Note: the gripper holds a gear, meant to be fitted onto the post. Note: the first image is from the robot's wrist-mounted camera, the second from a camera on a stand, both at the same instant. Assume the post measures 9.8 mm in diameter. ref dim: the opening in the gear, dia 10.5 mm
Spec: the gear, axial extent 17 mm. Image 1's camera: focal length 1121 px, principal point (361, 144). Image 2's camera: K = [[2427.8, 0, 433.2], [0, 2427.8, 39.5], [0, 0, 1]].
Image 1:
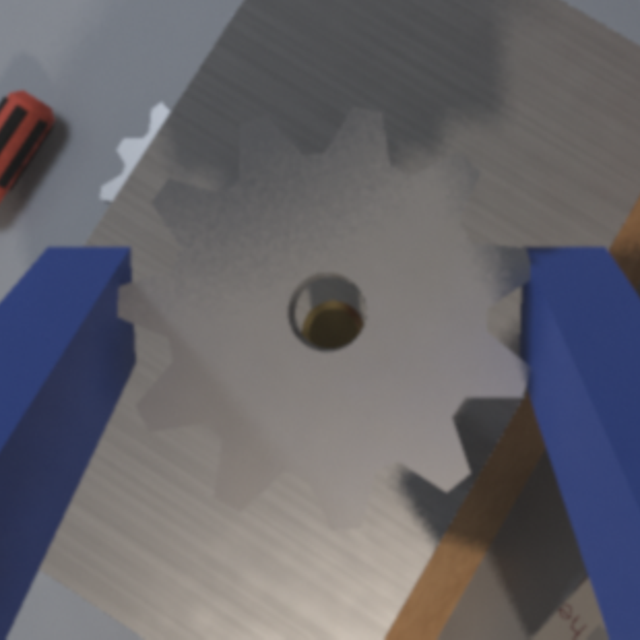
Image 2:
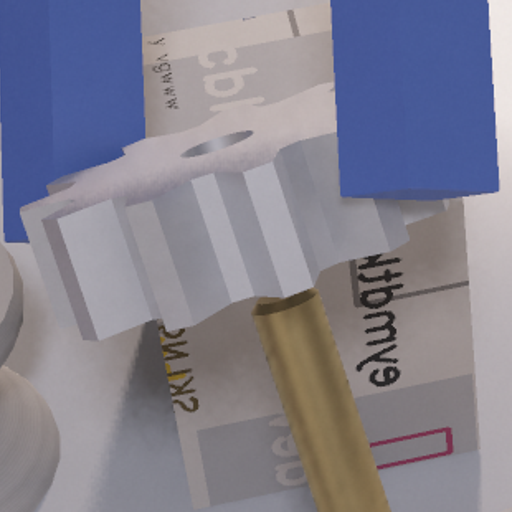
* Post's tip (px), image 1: (333, 332)
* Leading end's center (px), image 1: (330, 312)
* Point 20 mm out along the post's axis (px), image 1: (329, 334)
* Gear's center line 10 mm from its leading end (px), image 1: (328, 312)
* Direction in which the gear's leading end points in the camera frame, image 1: [0.00, 0.16, 0.99]
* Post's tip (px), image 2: (282, 293)
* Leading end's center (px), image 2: (255, 259)
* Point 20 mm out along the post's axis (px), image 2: (237, 158)
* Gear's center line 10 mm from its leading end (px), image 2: (232, 191)
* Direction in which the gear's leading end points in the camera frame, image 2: [0.30, 0.94, 0.14]
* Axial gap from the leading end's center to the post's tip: 6 mm
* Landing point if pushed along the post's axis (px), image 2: (269, 301)
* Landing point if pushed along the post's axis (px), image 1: (331, 313)
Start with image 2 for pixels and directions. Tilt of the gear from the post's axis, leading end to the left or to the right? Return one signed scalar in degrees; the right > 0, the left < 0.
0
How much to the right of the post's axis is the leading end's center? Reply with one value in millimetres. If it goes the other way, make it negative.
-2
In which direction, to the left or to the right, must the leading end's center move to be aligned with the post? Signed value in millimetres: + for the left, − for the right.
-2
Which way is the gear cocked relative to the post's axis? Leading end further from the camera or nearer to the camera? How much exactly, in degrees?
0°
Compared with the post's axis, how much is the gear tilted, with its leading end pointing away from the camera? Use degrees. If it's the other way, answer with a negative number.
0
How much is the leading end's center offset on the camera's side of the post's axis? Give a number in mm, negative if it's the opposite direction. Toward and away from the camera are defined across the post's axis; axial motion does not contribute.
2
